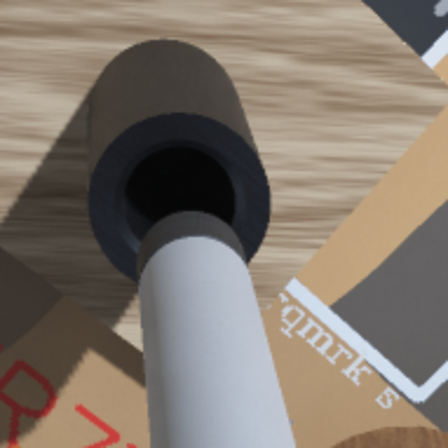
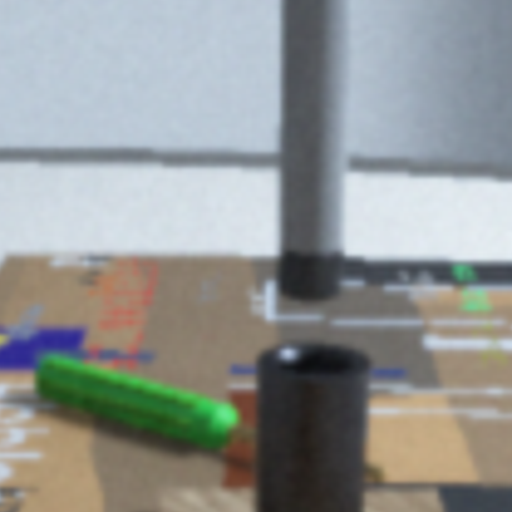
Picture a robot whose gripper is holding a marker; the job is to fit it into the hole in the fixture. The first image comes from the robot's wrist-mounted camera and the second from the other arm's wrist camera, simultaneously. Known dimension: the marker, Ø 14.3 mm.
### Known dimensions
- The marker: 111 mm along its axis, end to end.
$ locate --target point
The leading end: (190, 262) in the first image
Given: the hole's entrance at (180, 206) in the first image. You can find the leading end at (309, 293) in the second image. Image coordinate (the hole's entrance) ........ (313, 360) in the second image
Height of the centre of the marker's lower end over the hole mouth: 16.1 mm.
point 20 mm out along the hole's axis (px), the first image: (188, 254)
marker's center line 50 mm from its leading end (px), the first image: (219, 429)
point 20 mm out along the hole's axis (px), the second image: (316, 274)
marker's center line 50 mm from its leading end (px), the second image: (314, 65)
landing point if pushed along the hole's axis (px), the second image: (307, 363)
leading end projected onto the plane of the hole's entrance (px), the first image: (183, 223)
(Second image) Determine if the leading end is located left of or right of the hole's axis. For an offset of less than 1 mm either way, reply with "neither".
left
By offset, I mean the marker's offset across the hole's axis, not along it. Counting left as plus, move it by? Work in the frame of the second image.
-1.4 mm
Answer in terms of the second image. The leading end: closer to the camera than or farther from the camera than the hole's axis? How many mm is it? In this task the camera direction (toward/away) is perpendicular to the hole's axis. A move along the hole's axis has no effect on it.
closer, 2.0 mm
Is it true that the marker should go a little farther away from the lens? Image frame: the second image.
Yes
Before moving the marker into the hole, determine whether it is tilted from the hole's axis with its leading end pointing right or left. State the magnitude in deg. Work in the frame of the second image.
0 degrees
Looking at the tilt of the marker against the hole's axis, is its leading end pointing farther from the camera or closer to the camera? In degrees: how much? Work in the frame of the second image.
0 degrees
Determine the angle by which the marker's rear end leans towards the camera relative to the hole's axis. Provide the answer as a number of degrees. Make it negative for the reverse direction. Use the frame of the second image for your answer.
0
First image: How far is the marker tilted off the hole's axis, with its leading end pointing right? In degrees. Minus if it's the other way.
0
